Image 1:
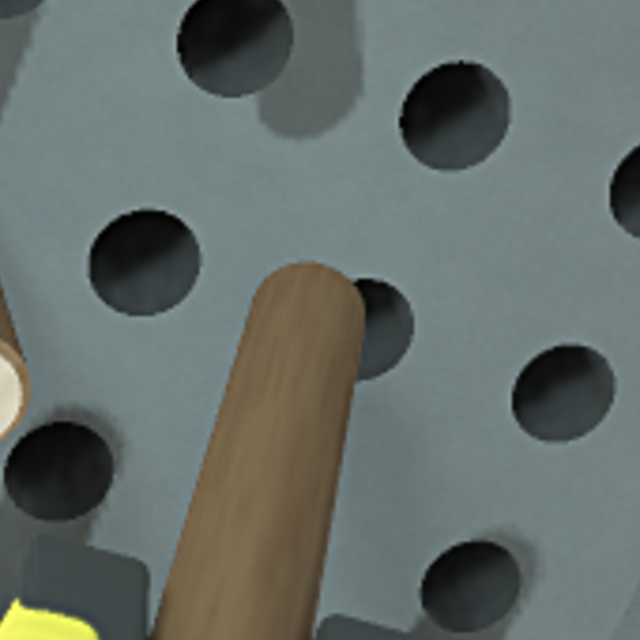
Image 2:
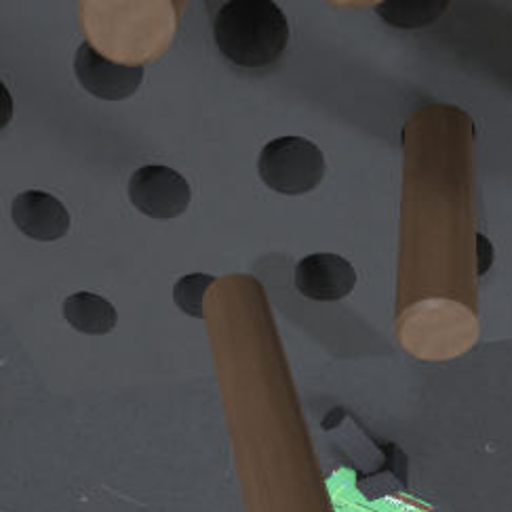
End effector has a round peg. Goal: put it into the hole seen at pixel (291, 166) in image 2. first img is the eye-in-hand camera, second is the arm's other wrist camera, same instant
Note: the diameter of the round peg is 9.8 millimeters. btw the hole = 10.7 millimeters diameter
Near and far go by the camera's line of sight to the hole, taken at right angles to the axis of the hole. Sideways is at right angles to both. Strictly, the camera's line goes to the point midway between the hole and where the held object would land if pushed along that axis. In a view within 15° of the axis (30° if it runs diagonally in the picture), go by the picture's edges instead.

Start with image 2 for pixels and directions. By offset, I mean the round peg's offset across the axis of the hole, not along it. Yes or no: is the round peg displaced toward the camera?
No
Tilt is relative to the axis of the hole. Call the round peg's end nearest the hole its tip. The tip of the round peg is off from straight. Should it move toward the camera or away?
toward
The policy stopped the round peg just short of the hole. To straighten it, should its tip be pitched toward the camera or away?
Its tip should be pitched toward the camera.
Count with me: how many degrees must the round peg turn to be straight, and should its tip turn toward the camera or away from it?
10.4 degrees, toward the camera.
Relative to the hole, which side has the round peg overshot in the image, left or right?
Left
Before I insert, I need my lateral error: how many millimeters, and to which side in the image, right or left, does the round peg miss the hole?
4.4 mm, left
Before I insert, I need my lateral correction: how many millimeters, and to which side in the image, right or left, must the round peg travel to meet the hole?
4.4 mm, right
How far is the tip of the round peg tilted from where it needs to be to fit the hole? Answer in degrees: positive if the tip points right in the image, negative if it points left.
-14.7°
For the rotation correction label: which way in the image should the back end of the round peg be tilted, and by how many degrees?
Left, 14.7°
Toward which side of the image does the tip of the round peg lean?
Left
